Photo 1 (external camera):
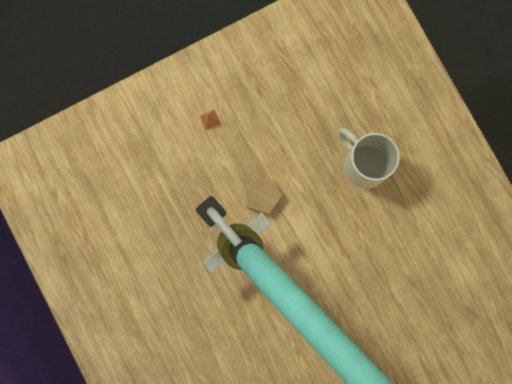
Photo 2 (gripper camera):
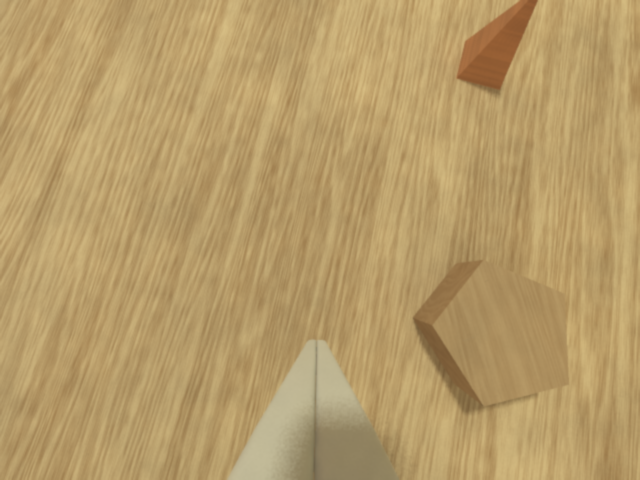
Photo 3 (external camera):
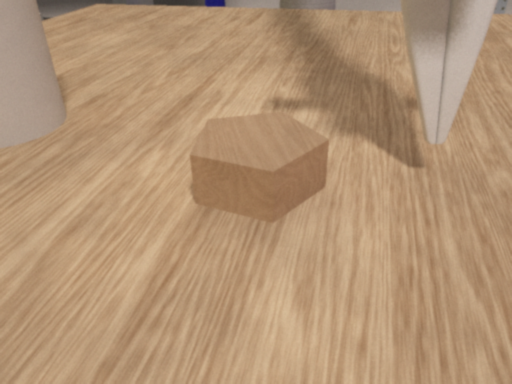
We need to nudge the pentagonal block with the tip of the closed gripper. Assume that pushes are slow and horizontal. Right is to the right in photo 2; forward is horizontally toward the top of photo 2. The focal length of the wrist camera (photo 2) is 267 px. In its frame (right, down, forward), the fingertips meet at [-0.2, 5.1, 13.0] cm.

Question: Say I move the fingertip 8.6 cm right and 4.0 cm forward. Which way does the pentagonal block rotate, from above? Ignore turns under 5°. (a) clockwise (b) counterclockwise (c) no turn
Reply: a

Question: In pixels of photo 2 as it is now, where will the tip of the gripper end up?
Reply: [485, 262]

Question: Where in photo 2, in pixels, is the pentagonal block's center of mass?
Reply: [488, 327]

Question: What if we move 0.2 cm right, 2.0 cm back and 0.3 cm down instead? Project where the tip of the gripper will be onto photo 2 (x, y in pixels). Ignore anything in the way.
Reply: [319, 385]

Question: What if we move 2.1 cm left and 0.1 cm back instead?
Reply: [272, 346]

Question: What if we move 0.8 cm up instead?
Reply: [316, 348]

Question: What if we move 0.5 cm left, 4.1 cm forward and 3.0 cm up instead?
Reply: [303, 253]

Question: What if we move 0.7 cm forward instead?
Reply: [317, 328]

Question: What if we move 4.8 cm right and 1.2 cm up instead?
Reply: [423, 350]

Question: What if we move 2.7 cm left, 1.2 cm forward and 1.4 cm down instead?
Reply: [266, 315]

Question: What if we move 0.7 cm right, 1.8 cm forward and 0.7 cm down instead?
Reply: [329, 305]
